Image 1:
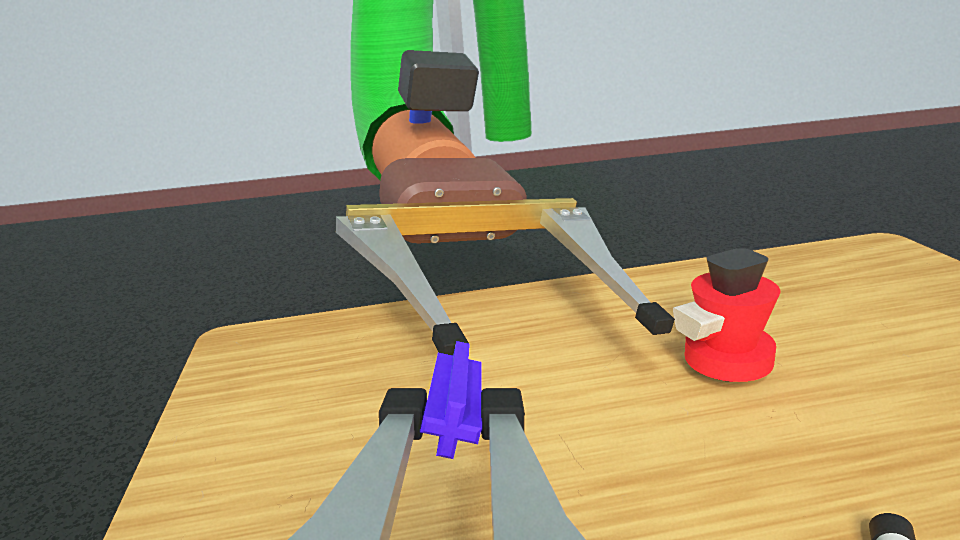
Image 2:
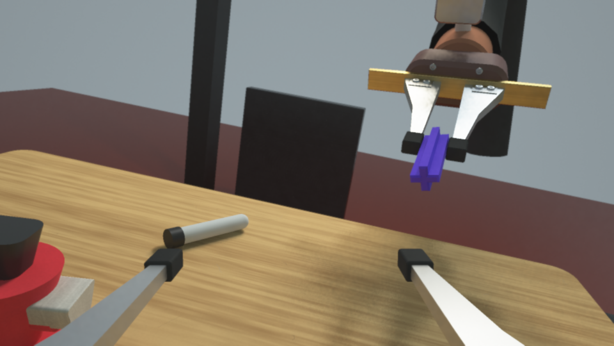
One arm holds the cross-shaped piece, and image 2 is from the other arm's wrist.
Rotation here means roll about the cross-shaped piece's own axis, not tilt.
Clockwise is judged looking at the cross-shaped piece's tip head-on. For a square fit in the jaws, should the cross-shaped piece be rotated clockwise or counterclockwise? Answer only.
Clockwise

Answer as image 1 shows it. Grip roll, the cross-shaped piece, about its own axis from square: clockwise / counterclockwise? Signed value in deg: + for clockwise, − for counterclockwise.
12

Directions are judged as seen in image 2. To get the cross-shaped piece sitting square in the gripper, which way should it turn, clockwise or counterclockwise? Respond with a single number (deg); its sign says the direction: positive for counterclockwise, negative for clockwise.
-12
